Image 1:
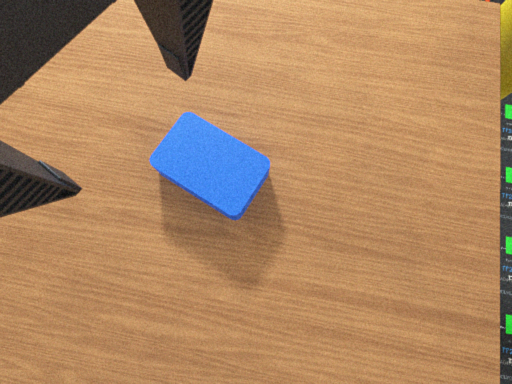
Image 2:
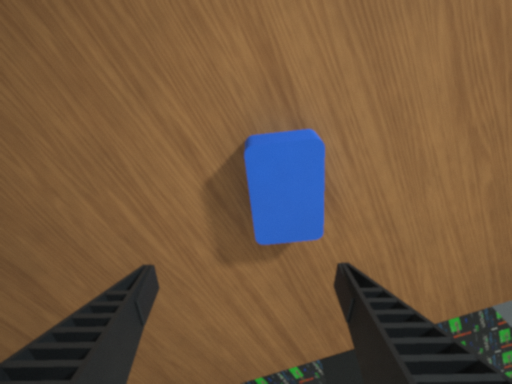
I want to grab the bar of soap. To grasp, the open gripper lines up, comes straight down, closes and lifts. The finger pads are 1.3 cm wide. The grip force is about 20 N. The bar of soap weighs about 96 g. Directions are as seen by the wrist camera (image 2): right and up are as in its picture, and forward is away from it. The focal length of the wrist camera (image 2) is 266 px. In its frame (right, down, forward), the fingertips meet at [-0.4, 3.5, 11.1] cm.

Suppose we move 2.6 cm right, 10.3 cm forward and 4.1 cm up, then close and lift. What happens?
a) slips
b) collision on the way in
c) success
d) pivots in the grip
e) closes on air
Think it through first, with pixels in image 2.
Open fingertips: [237, 183] and [329, 183]
Their height above the table: 0.8 cm
Way in: clear.
The fingers overlap it by 1.7 cm from their tips.
Width at the pads: 5.6 cm
Once gripped, the pads press on it about 5° from head-on.
Weight: about 96 g
Center of mass: [285, 189], 0.3 cm horizontally from the middle of where it's gripped
The pads can hold that.
Answer: c
